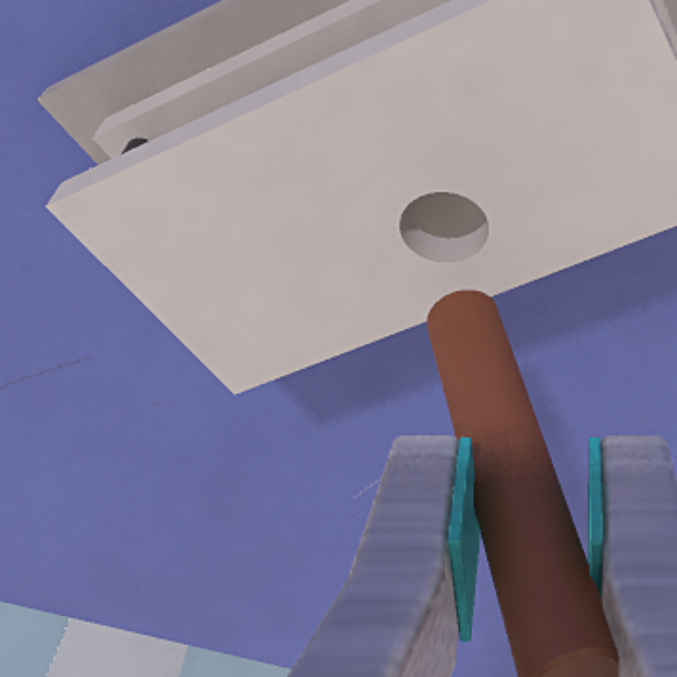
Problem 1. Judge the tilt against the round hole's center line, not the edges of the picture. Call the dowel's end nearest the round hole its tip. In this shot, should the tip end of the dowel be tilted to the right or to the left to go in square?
It should be tilted to the right.
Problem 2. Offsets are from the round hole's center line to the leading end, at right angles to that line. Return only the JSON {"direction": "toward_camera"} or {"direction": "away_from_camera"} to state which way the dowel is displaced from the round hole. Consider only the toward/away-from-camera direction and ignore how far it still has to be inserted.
{"direction": "away_from_camera"}
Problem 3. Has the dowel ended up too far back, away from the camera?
Yes
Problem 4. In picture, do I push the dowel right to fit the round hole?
No
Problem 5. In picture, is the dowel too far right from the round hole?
Yes
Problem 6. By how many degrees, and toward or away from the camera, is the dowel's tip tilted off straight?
3 degrees, away from the camera.
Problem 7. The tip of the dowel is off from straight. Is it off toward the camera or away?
away
